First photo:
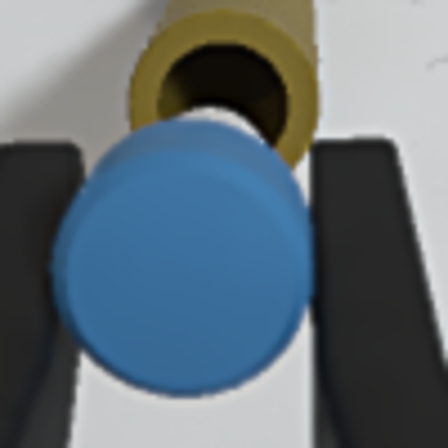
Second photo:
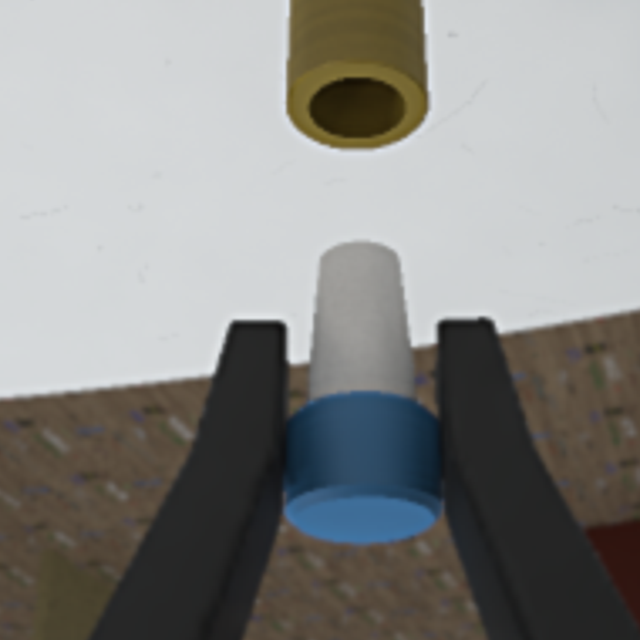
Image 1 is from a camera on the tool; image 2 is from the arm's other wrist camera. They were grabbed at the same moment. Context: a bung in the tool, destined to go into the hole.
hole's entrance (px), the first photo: [223, 106]
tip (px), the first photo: [209, 165]
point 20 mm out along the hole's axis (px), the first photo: [212, 156]
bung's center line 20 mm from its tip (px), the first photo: [192, 231]
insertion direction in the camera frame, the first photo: [-0.01, -0.25, 0.97]
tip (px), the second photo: [359, 262]
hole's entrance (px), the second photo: [357, 108]
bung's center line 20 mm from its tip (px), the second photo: [362, 420]
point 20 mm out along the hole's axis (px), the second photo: [358, 241]
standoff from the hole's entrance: 23.0 mm
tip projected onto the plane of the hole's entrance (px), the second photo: [357, 108]
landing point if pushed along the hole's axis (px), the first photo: [222, 107]
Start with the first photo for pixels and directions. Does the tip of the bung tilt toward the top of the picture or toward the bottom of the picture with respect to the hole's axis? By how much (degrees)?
down, 1°
